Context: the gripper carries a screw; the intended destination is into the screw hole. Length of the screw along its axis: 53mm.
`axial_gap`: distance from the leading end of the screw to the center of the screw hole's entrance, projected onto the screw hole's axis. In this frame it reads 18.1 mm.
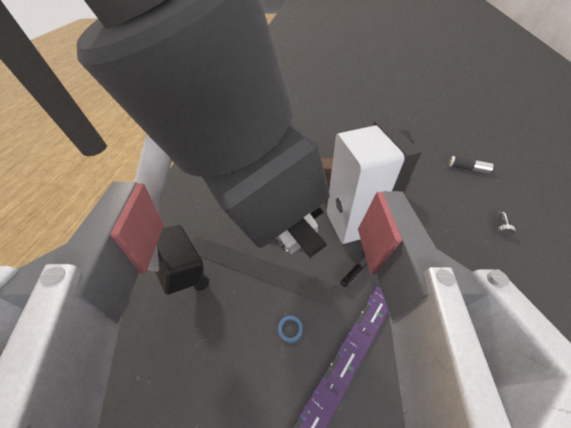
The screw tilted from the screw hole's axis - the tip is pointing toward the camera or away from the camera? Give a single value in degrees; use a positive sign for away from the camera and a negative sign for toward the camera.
-2

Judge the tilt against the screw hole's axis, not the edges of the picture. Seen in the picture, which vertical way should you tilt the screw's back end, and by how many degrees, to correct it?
Up, 22°

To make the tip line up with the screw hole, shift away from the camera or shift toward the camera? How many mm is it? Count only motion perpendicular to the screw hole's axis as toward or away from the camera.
Unclear from this view: somewhere between 10.0 mm toward and 2.0 mm away. A closer look or another angle would help.
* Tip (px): [321, 209]
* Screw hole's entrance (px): [339, 205]
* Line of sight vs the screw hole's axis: 70 degrees
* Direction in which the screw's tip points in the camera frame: [0.80, -0.59, 0.10]
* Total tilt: 22 degrees
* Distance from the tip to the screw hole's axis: 0.2 mm
